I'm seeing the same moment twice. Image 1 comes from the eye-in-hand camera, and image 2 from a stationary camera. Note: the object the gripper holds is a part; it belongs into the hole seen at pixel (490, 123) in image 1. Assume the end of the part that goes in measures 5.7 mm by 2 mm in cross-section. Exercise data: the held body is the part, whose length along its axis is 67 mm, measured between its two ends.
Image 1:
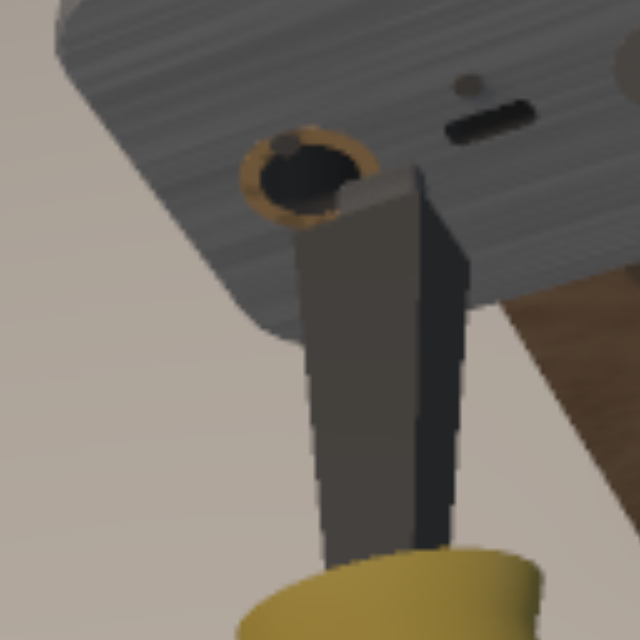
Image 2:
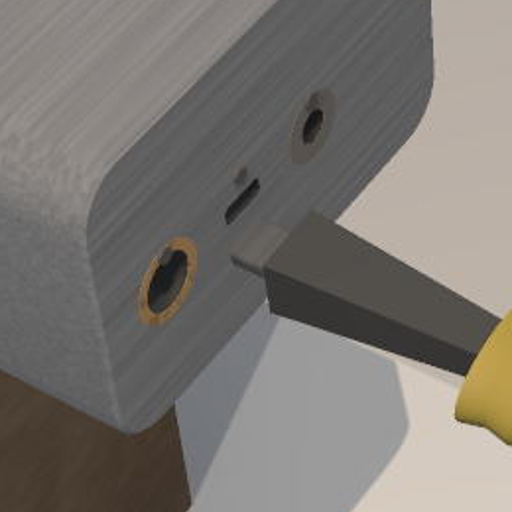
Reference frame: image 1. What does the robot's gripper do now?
Turn the part 2.3° clockwise, as seen from its rear end. Move the part 7.3 mm right and 0.5 mm to the far side. Then slide it straight in.

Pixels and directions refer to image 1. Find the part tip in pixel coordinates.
(381, 182)

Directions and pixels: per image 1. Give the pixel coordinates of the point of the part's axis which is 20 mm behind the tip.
(384, 445)

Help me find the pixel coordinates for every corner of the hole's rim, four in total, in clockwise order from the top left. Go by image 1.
(440, 124), (527, 97), (540, 121), (454, 148)

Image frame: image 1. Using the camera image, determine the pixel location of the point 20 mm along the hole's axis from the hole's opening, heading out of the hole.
(510, 365)

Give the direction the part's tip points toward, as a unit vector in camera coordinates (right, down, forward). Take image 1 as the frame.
[0.00, -0.62, 0.78]

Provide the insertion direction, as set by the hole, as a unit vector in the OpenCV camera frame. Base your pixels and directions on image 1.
[0.00, -0.62, 0.78]

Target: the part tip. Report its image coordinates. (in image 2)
(246, 240)

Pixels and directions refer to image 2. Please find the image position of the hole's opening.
(242, 201)

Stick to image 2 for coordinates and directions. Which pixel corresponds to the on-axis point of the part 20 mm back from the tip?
(412, 315)

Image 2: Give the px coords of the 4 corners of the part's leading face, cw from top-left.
(261, 215), (263, 228), (231, 265), (228, 252)

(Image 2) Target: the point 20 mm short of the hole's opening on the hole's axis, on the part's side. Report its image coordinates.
(402, 272)

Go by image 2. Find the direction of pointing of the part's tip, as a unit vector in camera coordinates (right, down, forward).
[-0.82, -0.35, 0.46]

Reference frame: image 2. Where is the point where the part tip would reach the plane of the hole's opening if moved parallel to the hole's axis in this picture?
(202, 220)

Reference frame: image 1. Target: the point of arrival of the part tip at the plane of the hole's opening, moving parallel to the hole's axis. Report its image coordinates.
(380, 122)

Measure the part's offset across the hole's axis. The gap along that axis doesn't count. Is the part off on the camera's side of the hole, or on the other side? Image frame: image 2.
the camera's side

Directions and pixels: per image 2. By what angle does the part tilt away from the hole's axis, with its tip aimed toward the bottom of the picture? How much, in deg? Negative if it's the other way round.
0.0

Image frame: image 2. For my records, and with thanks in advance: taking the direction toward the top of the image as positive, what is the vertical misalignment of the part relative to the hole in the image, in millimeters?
-3.5 mm

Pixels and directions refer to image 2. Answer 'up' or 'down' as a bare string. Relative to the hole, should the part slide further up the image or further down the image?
up
